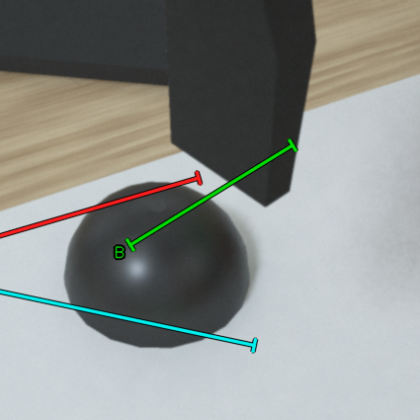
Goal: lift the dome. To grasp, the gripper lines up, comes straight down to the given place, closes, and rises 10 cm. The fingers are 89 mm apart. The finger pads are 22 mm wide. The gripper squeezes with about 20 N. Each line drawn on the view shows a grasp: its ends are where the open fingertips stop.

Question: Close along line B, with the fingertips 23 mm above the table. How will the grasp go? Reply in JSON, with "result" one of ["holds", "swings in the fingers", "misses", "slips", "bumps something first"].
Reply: {"result": "bumps something first"}
